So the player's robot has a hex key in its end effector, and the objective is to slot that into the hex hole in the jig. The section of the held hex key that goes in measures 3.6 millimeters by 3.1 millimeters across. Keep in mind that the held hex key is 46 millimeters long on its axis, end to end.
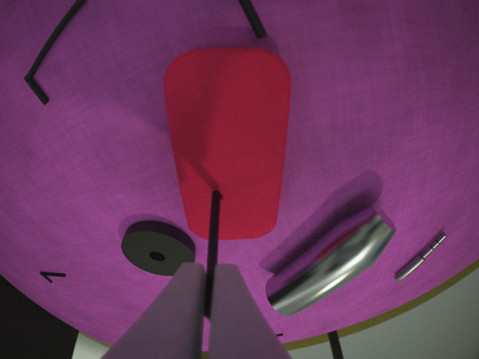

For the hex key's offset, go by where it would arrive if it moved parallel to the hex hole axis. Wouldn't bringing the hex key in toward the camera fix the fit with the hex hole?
No
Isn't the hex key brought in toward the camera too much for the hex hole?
Yes
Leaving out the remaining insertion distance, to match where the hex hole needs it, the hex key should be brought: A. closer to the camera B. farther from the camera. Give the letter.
B
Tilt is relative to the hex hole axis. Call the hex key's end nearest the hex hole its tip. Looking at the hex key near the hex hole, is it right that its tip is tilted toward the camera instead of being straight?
Yes
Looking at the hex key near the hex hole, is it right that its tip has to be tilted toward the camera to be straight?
No
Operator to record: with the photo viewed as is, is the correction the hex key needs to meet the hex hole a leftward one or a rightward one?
Rightward
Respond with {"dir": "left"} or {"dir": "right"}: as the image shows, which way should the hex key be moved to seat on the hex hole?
{"dir": "right"}
